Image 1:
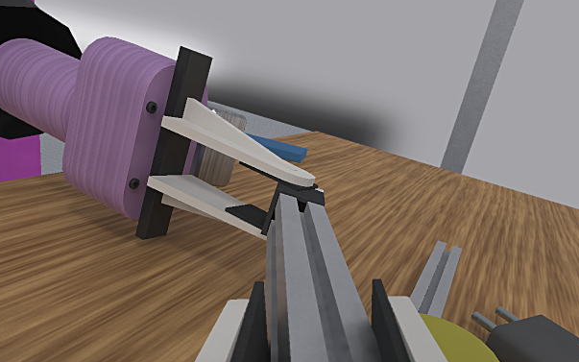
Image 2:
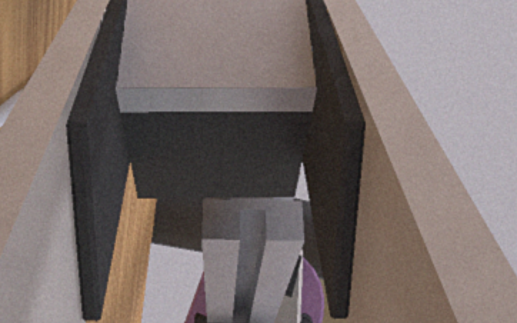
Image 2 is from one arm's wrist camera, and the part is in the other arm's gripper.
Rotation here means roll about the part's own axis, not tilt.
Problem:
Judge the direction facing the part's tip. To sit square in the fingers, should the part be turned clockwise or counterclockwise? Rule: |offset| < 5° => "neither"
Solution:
clockwise
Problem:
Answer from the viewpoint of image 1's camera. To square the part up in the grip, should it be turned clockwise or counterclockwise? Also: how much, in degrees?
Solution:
counterclockwise, 20°
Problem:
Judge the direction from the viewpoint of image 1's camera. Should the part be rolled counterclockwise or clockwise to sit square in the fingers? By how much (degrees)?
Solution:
counterclockwise, 20°
